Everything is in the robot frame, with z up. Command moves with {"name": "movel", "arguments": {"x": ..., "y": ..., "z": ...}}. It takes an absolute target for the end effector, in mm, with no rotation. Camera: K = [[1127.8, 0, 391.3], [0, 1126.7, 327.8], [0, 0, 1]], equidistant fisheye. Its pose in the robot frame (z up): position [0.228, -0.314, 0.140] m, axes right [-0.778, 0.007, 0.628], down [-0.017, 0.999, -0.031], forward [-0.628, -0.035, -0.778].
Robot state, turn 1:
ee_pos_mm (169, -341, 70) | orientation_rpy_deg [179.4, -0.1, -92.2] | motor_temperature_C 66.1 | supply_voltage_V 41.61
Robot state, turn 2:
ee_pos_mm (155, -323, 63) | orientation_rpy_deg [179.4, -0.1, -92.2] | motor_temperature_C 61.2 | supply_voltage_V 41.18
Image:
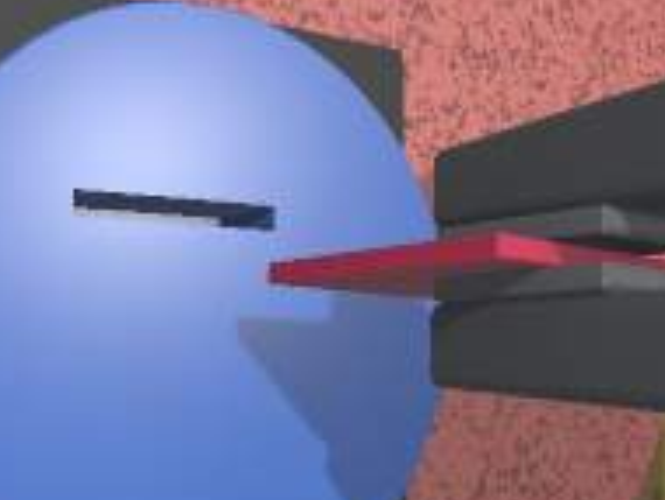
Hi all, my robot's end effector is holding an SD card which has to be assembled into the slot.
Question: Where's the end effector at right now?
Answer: (155, -323, 63)
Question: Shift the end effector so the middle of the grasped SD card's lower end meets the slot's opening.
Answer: {"name": "movel", "arguments": {"x": 170, "y": -331, "z": 50}}
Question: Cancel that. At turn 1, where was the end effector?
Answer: (169, -341, 70)
